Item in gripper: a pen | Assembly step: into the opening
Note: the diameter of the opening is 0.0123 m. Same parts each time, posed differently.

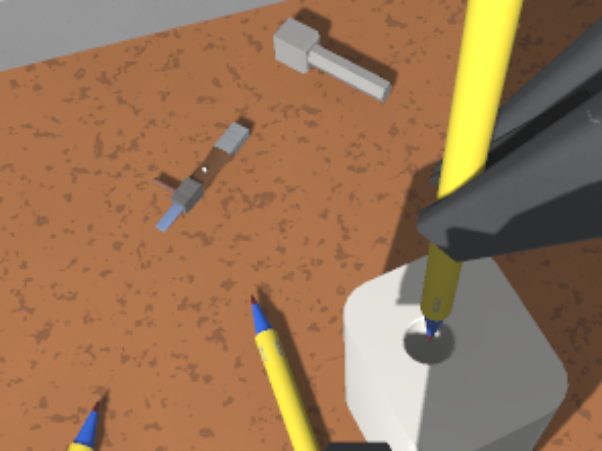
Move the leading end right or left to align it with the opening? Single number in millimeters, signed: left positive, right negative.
0.0

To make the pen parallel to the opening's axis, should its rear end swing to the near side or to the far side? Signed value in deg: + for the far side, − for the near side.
0.0

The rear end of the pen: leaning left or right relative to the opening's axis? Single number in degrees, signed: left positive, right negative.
0.0

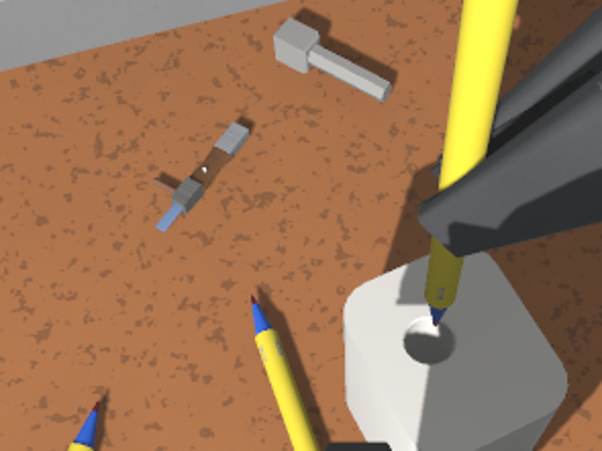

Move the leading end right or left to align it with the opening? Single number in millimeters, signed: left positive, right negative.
+0.6

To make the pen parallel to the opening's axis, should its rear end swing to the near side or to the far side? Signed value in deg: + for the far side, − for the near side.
+2.4

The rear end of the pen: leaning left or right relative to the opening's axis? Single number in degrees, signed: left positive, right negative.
+0.7

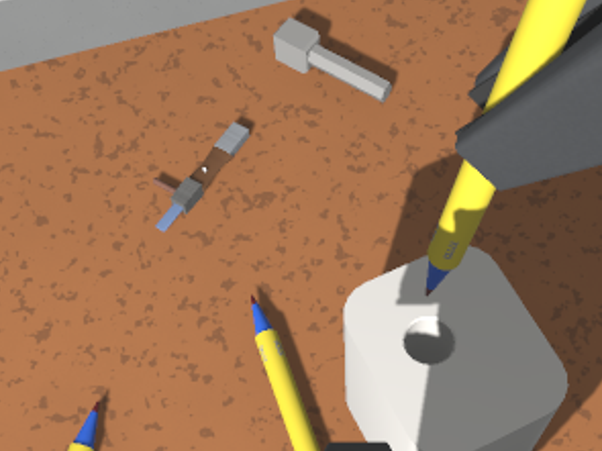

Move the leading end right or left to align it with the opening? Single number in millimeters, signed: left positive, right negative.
-2.5

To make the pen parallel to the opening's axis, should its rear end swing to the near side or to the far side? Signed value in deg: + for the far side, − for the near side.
-2.0

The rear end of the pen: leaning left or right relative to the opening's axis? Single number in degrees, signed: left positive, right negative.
-8.2

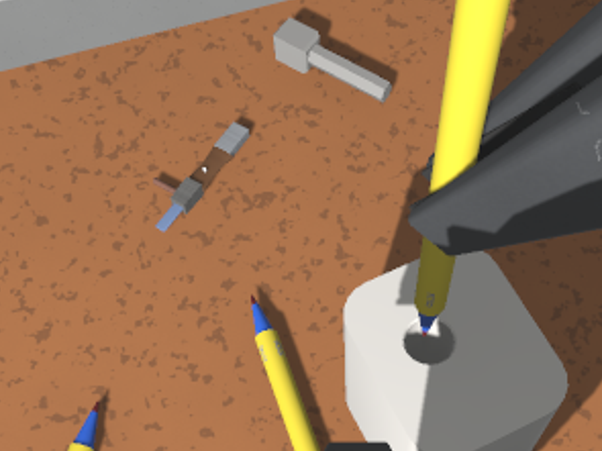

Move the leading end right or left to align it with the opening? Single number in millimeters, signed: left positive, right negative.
-1.5

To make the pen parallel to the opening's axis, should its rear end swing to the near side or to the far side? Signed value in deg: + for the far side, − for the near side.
-0.1

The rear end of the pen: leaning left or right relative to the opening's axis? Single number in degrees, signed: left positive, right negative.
0.0

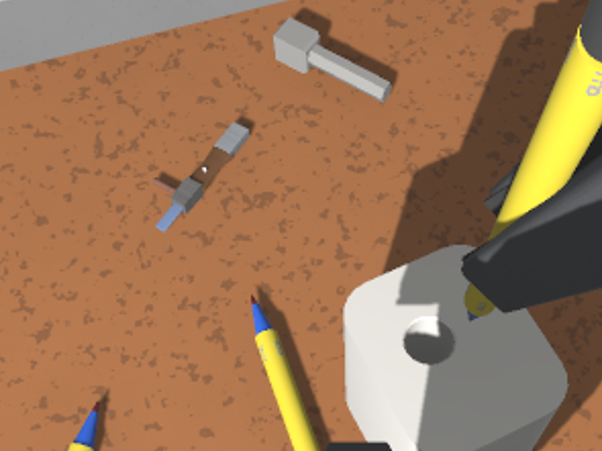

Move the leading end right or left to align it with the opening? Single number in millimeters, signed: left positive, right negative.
+8.3

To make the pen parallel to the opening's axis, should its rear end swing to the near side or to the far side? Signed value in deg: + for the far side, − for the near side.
+13.2

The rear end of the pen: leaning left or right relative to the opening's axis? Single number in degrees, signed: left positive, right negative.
-2.9

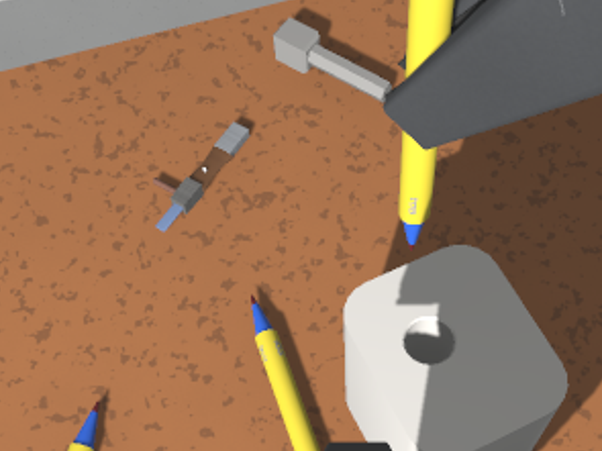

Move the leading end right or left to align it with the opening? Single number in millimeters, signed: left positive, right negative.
-7.7

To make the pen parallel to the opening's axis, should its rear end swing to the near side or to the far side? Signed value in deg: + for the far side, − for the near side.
+1.4

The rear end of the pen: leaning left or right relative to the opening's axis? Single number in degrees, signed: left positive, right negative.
+1.2

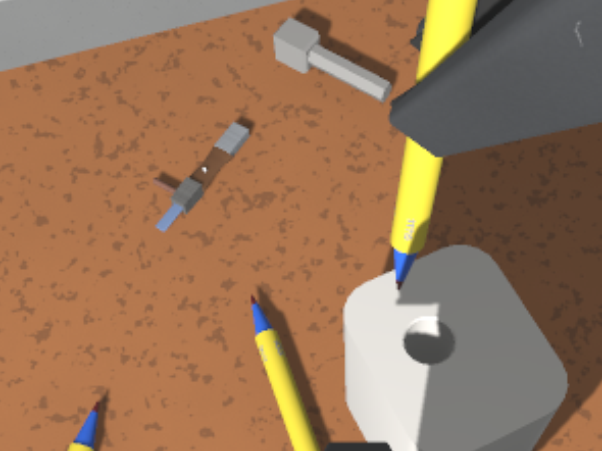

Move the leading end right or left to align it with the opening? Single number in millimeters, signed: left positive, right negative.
-8.9

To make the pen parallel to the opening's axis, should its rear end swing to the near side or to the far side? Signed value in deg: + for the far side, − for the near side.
-8.4

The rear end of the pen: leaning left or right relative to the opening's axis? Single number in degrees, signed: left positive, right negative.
-2.9

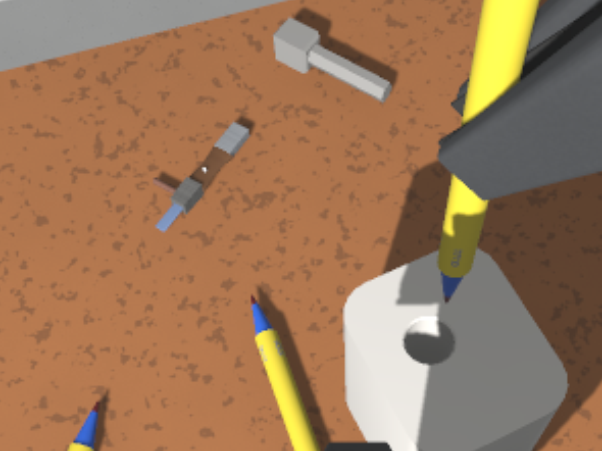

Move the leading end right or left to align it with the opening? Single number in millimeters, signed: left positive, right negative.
+2.0

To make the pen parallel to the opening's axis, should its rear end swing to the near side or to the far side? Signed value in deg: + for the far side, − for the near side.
0.0

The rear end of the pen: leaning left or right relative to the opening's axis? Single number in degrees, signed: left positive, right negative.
0.0
